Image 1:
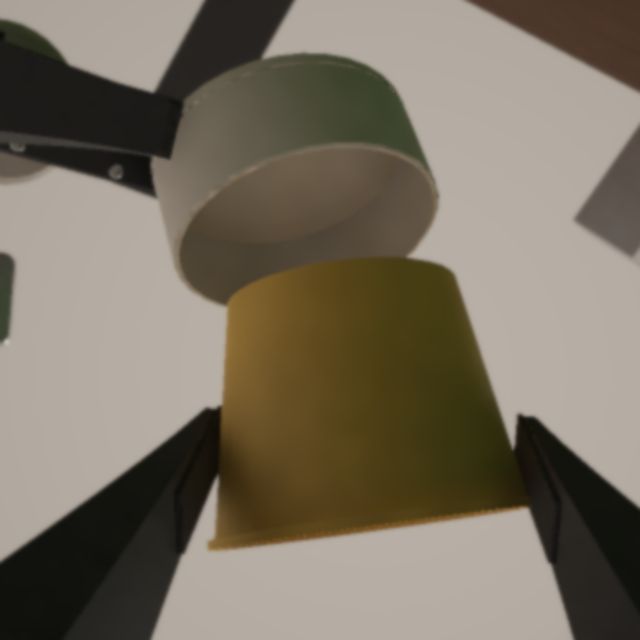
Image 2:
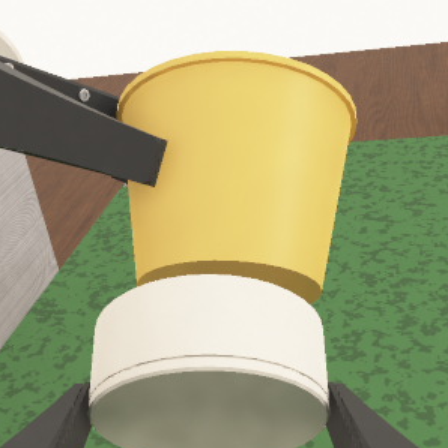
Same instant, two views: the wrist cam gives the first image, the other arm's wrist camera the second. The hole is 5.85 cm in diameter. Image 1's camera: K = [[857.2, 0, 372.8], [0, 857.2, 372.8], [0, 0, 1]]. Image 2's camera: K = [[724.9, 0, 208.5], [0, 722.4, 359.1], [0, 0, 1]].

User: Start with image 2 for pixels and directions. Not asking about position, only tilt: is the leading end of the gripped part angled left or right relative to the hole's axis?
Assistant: left
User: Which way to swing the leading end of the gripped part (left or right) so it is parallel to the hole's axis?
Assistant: right
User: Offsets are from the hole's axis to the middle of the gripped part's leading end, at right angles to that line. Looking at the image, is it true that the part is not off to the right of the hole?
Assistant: No
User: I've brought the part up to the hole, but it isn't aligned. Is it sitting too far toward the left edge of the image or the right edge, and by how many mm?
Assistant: The right edge, 5.6 mm
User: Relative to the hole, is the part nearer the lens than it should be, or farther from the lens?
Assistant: Nearer
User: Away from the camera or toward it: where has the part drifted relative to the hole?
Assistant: Toward it
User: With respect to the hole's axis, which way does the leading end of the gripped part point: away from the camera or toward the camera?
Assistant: away
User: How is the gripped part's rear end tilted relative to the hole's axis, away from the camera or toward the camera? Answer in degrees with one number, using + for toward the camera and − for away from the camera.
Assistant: 16
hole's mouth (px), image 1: (310, 238)
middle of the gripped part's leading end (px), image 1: (342, 297)
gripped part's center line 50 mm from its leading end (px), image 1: (372, 522)
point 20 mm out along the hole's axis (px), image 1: (334, 313)
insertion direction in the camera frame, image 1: [-0.29, -0.87, 0.40]
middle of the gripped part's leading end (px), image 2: (228, 291)
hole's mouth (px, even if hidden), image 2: (208, 337)
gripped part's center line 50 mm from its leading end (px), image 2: (235, 128)
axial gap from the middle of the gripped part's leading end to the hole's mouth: 14.1 mm
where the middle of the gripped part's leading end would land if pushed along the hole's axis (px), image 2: (229, 335)
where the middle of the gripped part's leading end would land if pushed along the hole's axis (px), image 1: (325, 246)
